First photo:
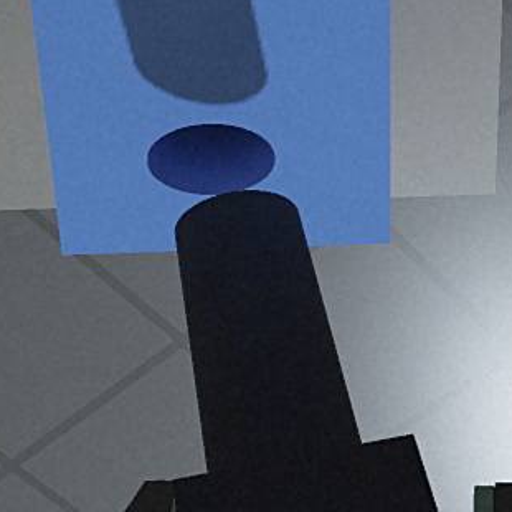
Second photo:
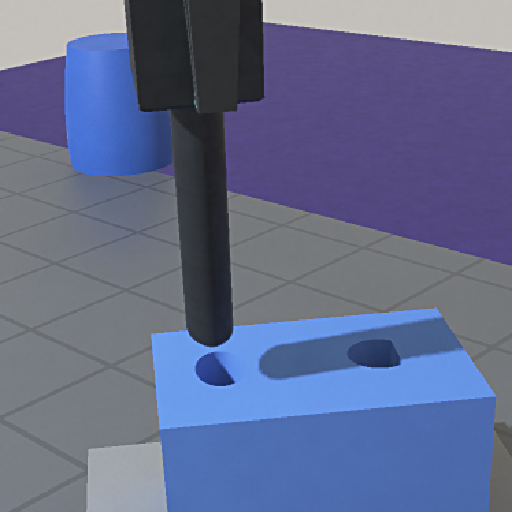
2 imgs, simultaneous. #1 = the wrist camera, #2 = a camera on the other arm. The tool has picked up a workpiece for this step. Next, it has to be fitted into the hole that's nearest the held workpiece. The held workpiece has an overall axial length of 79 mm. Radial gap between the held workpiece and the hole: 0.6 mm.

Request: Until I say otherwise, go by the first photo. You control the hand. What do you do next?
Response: Tilt the workpiece's back end 9.2° left, pivoting on its leading end. Turn it 2.1° clockwise, as seen from its back end. Shift the workpiece 4.1 mm left and 1.3 mm closer to the camera. Then push it straight in.
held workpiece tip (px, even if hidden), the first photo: (236, 220)
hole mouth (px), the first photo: (211, 159)
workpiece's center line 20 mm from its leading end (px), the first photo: (256, 316)
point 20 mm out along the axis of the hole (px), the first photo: (200, 245)
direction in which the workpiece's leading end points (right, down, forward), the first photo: [-0.26, -0.45, 0.86]
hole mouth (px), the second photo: (220, 368)
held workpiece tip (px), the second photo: (209, 328)
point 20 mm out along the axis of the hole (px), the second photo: (214, 285)
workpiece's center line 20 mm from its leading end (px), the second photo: (204, 247)
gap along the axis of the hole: 11.9 mm
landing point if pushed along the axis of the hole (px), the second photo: (213, 377)
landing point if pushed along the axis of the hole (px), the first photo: (241, 170)
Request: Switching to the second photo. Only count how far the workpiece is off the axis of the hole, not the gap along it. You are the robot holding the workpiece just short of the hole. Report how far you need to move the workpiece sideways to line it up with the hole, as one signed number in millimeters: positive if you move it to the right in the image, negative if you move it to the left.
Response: +1.7 mm
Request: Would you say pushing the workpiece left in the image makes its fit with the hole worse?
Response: Yes
